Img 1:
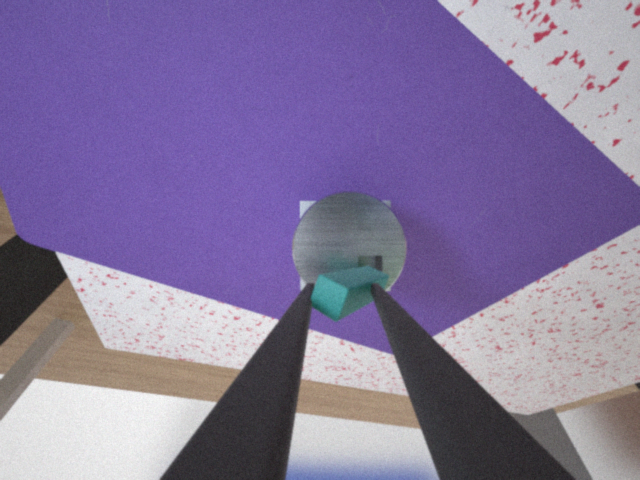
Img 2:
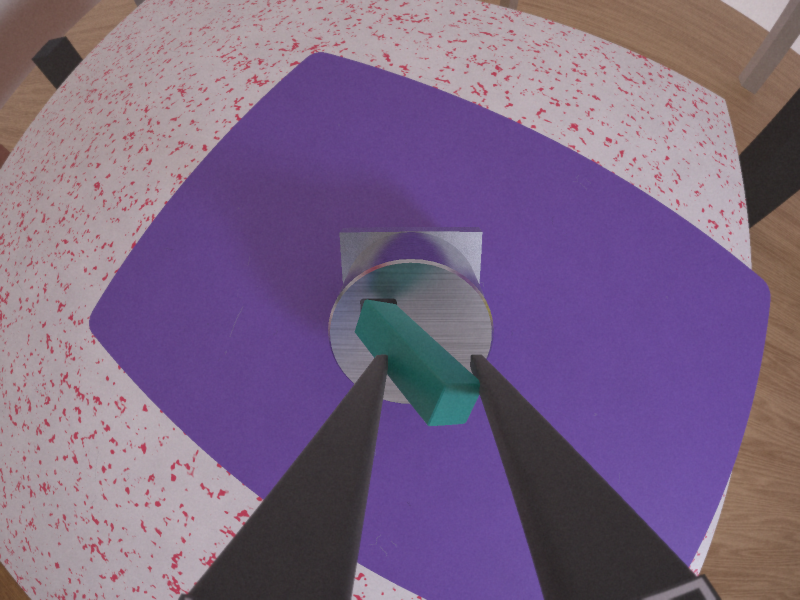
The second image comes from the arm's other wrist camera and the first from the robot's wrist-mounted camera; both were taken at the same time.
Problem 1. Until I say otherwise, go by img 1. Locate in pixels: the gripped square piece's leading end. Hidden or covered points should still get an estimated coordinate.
[374, 281]
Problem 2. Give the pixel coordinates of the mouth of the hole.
[370, 267]
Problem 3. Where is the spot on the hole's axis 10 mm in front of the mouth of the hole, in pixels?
[372, 269]
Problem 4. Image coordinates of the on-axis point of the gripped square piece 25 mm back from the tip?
[360, 286]
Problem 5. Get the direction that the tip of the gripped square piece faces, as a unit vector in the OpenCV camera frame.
[0.51, 0.02, 0.86]
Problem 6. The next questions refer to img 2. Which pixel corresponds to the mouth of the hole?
[378, 315]
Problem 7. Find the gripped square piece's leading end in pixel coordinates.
[375, 318]
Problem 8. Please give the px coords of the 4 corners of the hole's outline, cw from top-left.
[359, 298], [396, 298], [397, 331], [361, 330]
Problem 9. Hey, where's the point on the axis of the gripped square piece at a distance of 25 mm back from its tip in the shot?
[400, 345]
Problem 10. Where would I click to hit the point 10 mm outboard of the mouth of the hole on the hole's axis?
[377, 324]
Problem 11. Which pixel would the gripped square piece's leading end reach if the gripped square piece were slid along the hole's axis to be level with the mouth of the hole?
[378, 301]
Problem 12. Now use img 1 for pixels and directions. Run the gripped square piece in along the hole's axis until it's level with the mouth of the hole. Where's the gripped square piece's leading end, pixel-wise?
[369, 277]
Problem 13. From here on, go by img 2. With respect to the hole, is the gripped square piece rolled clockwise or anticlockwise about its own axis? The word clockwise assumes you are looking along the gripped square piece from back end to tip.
Clockwise
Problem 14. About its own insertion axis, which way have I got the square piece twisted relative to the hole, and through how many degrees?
Clockwise, through 21 degrees.
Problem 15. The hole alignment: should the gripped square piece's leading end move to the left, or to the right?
Right
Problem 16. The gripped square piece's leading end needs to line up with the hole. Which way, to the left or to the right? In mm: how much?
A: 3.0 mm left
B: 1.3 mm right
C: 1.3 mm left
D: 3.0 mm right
B
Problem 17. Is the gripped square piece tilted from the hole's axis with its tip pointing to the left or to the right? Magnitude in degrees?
Left, 28°
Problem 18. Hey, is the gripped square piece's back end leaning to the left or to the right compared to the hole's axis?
Right
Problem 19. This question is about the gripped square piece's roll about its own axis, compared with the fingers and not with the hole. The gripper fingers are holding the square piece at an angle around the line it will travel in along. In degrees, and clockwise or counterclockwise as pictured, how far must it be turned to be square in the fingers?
22 degrees, counterclockwise
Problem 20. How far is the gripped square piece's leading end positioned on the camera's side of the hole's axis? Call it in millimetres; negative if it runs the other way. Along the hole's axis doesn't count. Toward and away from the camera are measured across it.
7.2
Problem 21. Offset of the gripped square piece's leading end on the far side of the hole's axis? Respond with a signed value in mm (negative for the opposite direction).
-7.2
